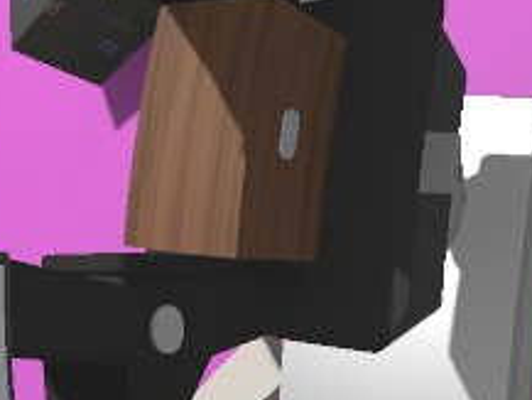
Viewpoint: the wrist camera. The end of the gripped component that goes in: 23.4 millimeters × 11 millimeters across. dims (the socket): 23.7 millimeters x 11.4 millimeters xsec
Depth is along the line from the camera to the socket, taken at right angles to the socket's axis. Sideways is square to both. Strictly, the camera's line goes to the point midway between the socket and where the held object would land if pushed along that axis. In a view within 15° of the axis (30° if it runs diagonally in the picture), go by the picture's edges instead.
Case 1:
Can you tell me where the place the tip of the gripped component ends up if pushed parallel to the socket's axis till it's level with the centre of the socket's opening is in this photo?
x=453, y=201

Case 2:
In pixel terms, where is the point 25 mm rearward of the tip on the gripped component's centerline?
x=385, y=178

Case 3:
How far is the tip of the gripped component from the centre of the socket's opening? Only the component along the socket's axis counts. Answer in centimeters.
0.9 cm

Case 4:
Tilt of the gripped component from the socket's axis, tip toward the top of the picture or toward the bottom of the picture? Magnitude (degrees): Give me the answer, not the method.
3° up

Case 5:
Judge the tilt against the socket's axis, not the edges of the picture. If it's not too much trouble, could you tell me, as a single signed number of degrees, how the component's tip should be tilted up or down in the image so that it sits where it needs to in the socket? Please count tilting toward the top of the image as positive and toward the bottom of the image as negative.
-3°

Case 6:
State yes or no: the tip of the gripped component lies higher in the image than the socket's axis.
yes

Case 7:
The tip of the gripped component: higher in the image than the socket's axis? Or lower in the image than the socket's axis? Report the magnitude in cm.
0.2 cm higher

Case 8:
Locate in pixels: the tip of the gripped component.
x=437, y=193

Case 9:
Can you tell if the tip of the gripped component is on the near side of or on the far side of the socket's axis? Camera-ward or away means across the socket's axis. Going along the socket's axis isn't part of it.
near side

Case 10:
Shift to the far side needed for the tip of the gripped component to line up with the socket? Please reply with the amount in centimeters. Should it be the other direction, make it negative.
+0.3

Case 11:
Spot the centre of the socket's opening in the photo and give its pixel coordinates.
x=438, y=204

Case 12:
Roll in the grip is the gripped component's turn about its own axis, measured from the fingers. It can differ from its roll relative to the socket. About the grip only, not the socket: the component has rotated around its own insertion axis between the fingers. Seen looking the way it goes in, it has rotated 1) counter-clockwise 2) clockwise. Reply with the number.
2

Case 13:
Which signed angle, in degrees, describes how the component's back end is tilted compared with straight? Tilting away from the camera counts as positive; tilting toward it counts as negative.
-4°

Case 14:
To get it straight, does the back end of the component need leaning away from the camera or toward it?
Away from the camera
